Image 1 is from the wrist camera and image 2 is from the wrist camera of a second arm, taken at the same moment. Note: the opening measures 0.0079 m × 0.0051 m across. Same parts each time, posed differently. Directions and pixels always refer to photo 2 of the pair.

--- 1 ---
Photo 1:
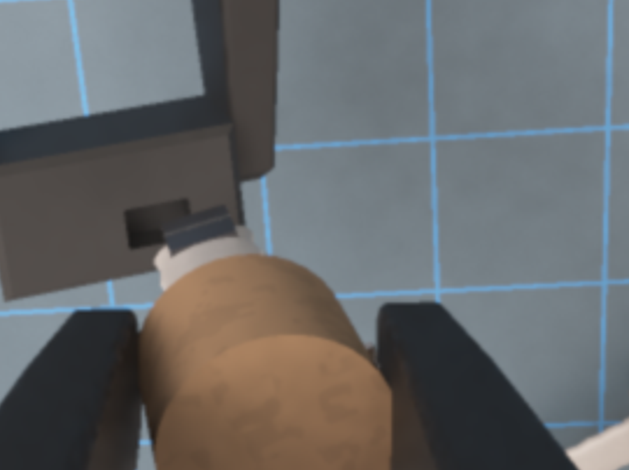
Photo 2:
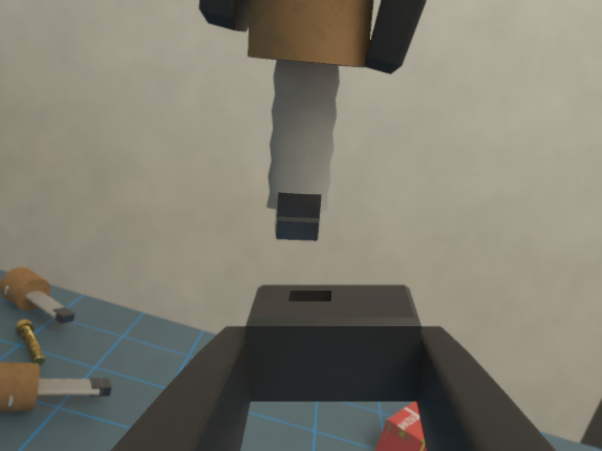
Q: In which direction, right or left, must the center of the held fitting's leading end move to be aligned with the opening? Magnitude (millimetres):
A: 2.4 mm right
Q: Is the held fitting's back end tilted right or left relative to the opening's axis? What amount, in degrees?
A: 5° right
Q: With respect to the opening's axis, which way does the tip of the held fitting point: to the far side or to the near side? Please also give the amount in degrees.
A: 1° to the near side
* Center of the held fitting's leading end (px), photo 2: [295, 236]
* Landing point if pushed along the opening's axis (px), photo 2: [297, 302]

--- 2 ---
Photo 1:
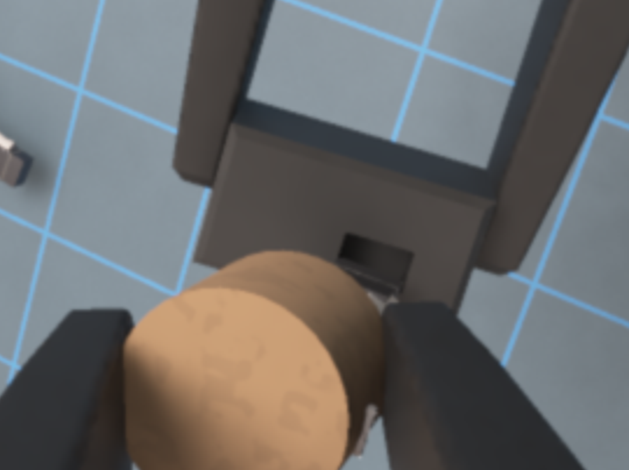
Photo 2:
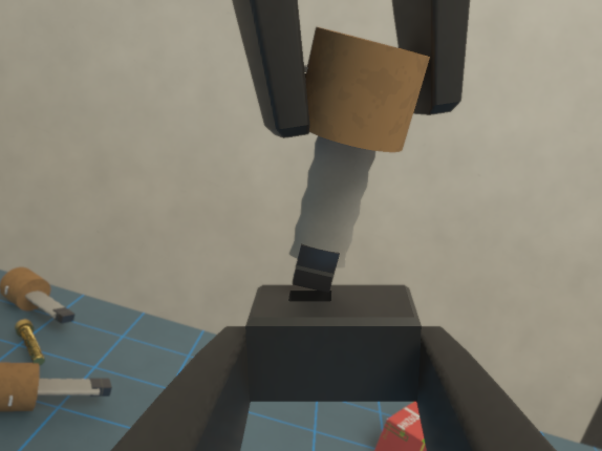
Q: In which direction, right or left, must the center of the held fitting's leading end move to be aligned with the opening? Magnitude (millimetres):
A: 0.1 mm left
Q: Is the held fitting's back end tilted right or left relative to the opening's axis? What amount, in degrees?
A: 14° right
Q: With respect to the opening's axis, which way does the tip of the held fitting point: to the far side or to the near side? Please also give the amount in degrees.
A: 3° to the far side
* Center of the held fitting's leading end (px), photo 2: [310, 284]
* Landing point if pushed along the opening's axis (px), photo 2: [311, 290]

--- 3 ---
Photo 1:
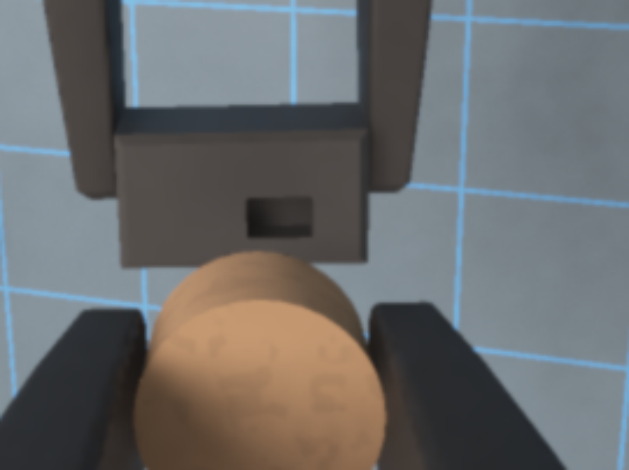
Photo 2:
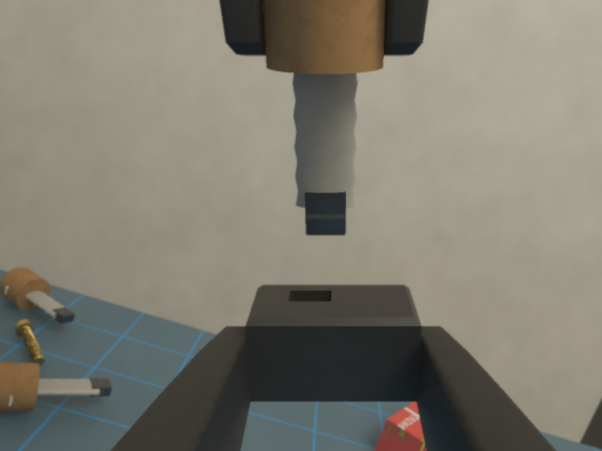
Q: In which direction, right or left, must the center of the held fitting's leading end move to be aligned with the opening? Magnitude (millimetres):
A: 3.0 mm left
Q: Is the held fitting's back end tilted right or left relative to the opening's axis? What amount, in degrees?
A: 0°
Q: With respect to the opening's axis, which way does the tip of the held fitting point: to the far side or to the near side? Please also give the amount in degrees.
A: 5° to the far side
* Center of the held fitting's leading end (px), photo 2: [325, 230]
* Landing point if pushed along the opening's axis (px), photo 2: [326, 290]

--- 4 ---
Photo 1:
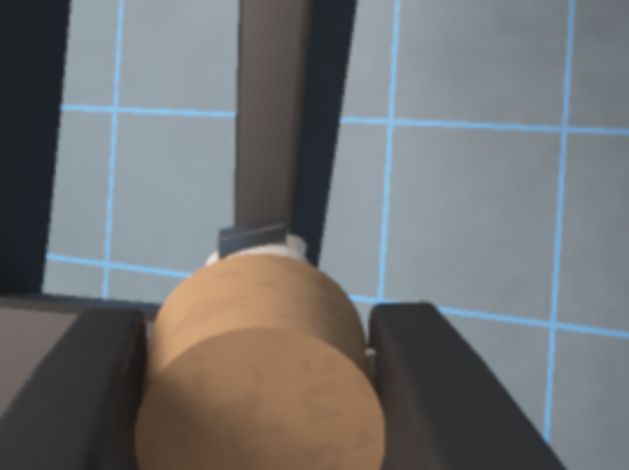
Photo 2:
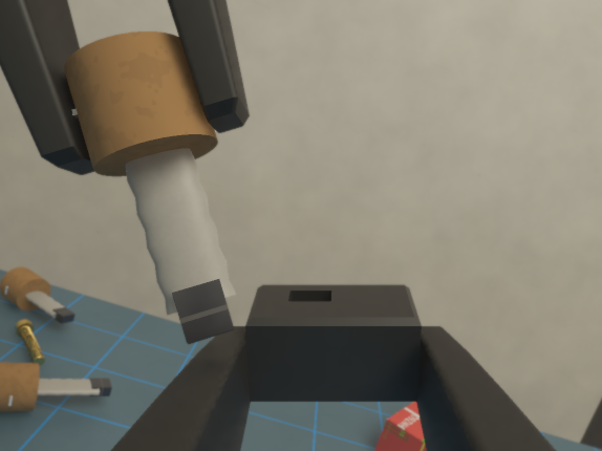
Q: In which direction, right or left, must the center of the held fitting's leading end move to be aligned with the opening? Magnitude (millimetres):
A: 16.7 mm right
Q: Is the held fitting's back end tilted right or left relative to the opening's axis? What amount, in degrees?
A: 14° left
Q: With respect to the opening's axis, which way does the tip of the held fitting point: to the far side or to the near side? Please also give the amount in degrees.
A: 22° to the near side
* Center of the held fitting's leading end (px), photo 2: [211, 336]
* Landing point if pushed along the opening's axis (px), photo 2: [212, 346]

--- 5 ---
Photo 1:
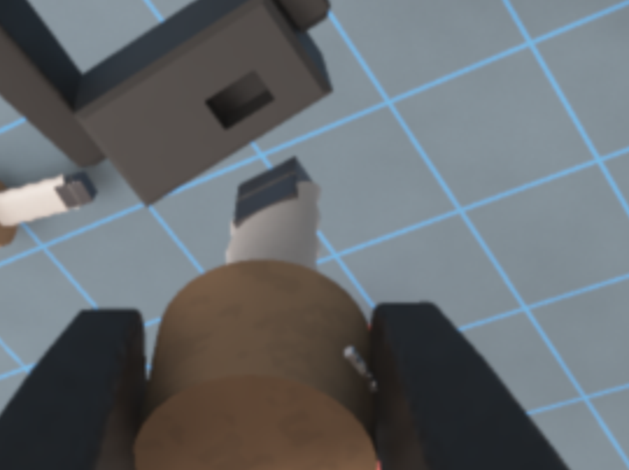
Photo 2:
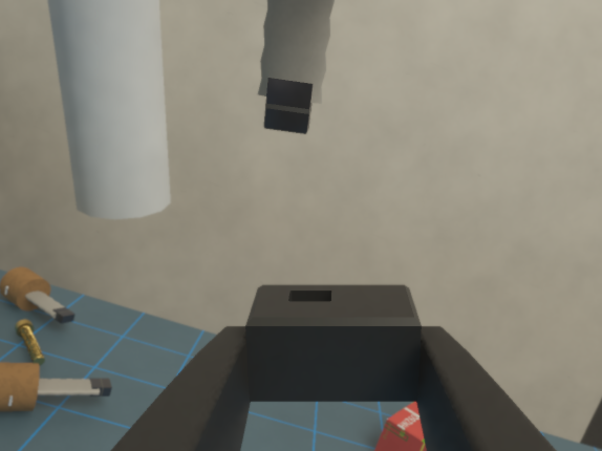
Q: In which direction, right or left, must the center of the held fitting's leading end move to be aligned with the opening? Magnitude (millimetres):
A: 3.6 mm right
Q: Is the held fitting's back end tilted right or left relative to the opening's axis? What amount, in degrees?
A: 8° right
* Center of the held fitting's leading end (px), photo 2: [286, 129]
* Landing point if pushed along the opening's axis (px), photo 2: [290, 296]

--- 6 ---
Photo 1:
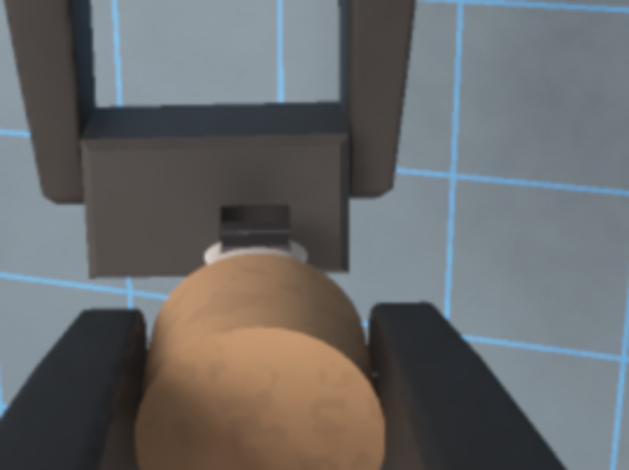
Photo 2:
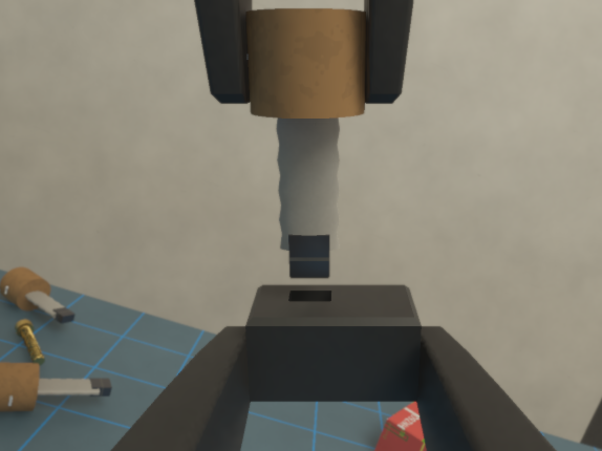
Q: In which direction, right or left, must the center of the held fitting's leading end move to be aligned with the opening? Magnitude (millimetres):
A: 0.0 mm
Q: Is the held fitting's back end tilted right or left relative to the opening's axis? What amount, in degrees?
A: 0°
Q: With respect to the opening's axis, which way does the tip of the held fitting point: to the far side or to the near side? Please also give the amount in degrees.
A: 0°
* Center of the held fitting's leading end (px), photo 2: [310, 274]
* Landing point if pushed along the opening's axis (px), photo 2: [310, 295]
